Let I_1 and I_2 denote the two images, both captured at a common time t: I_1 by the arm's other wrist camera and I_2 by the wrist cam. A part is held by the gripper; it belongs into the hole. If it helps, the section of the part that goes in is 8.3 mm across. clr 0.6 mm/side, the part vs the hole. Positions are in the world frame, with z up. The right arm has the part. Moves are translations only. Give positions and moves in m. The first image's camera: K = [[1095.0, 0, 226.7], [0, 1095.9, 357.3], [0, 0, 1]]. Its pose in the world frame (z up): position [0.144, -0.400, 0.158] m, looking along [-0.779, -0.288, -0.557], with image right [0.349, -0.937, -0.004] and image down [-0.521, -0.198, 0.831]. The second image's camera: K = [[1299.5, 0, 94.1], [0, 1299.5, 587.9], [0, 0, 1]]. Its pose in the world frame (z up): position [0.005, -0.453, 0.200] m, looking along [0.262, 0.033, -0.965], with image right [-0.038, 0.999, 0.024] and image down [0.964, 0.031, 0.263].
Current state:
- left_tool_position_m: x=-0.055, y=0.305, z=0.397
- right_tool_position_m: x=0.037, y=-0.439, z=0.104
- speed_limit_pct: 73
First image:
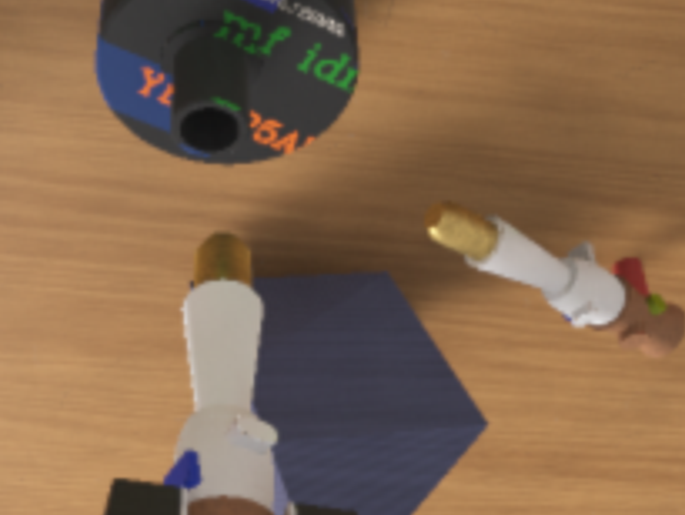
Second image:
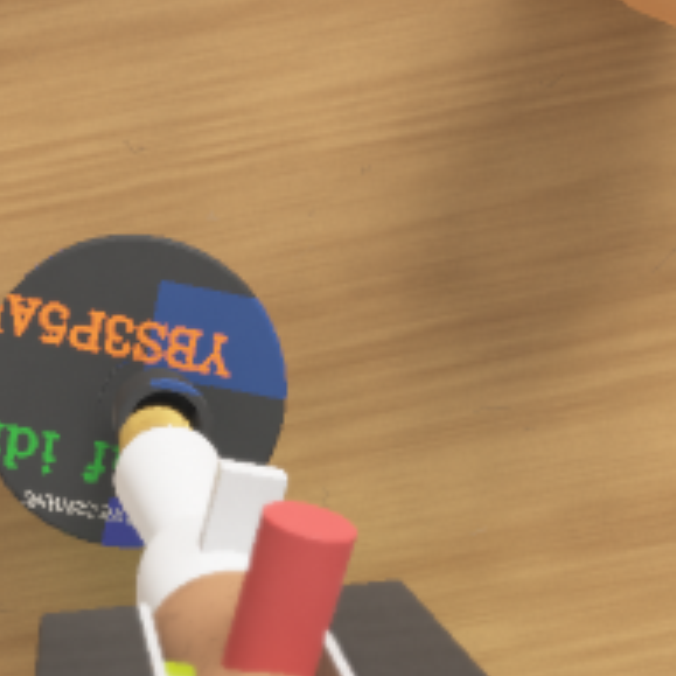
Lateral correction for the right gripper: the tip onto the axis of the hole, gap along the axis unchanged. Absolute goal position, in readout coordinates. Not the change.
x=0.039, y=-0.436, z=0.104
